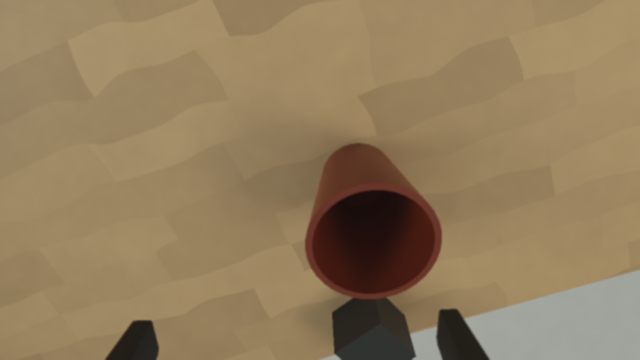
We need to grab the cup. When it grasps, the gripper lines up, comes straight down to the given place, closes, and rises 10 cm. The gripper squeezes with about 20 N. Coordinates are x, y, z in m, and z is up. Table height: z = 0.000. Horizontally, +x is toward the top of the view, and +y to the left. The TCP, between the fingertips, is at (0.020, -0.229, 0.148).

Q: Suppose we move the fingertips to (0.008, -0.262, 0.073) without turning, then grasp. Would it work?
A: Yes
